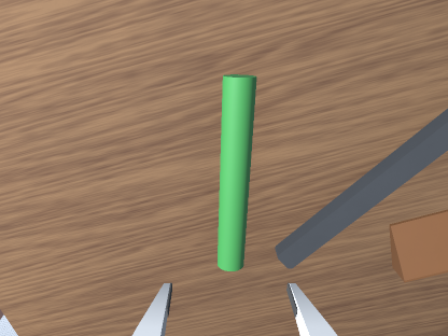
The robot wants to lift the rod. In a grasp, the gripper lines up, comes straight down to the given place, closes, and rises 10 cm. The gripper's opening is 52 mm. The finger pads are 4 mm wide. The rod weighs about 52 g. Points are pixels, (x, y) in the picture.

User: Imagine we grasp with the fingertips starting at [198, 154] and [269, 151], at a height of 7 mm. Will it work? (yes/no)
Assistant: yes
